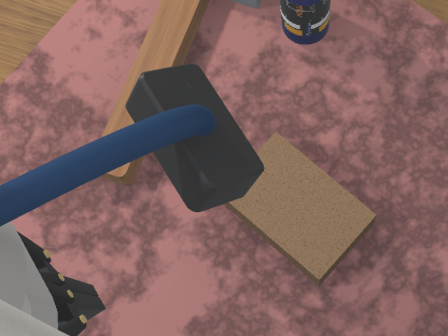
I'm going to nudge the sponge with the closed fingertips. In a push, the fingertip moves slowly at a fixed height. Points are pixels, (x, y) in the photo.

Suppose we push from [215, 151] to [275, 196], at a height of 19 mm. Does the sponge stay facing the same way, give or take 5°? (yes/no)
yes
